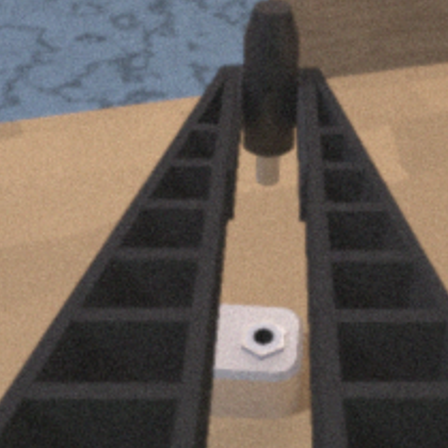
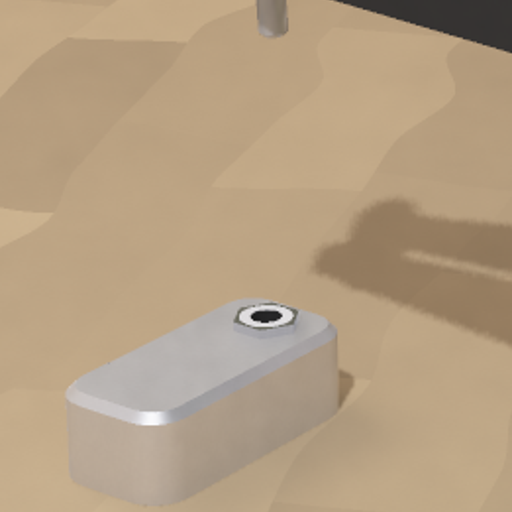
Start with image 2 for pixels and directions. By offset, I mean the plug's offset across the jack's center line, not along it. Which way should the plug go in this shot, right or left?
It should go left.
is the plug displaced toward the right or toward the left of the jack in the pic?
toward the right
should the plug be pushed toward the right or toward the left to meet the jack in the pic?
toward the left
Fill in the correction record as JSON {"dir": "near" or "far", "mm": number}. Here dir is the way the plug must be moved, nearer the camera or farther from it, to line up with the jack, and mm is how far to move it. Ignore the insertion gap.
{"dir": "far", "mm": 2.0}
